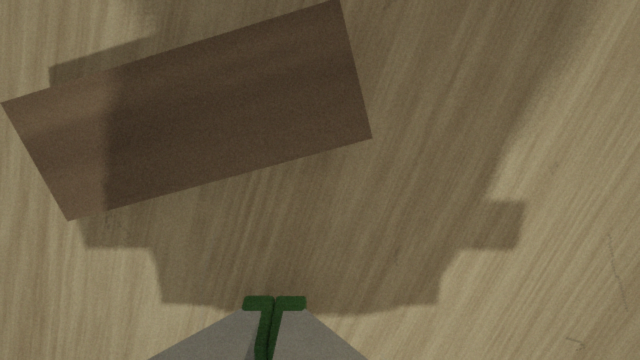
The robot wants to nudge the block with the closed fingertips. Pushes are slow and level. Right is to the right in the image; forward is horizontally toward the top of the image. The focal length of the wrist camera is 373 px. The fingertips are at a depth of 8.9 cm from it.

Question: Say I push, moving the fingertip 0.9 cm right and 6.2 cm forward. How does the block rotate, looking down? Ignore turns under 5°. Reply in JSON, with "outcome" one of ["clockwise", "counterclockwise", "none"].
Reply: {"outcome": "counterclockwise"}
